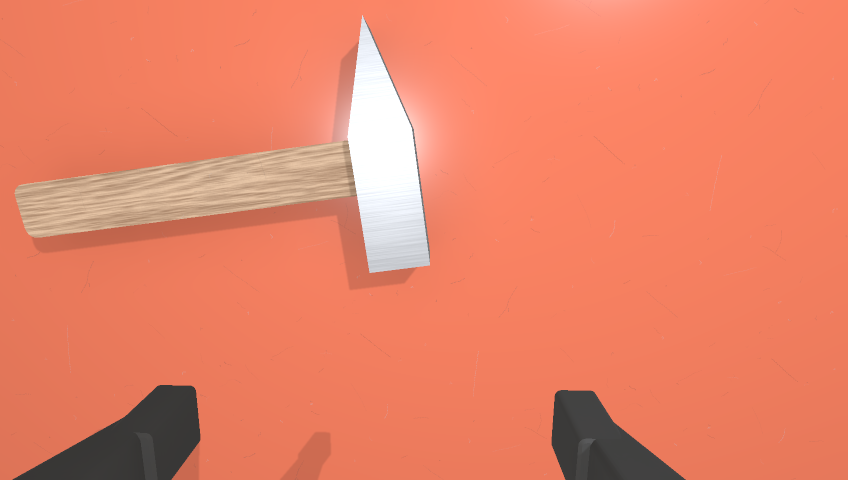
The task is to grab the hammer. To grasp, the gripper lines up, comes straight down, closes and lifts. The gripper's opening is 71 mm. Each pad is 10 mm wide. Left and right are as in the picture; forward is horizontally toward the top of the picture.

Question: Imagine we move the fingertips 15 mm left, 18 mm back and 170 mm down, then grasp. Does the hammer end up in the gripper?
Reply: No

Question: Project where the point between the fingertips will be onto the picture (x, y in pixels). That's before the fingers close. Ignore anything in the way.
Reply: (380, 271)

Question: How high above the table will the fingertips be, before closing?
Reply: 7 mm

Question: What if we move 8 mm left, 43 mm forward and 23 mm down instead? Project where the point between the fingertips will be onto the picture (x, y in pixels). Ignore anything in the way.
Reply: (344, 188)

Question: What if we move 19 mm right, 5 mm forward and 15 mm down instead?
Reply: (464, 360)

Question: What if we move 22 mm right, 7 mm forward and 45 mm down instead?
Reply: (469, 305)

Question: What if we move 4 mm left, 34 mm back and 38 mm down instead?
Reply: (377, 449)
